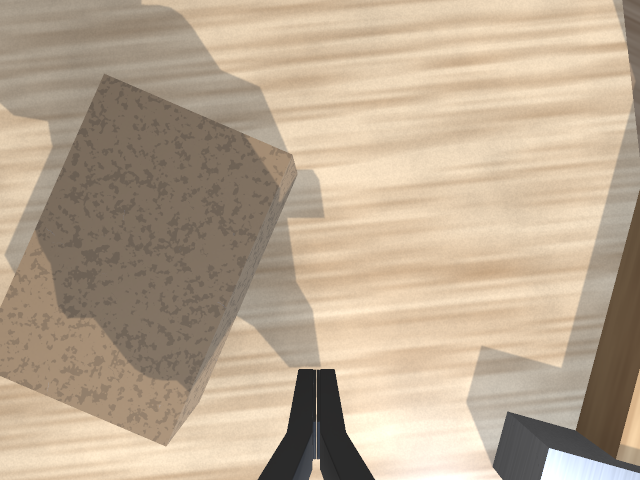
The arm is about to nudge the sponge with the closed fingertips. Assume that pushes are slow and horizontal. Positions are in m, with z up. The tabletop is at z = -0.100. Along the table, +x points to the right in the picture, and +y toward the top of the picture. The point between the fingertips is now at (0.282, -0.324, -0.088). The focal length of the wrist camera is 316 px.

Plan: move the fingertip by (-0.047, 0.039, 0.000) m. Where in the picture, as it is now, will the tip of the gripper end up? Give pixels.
(185, 278)

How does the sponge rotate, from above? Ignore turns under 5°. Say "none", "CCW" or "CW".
none

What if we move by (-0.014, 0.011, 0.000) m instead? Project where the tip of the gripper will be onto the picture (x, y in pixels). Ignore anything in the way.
(277, 355)

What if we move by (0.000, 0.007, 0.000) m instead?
(316, 368)
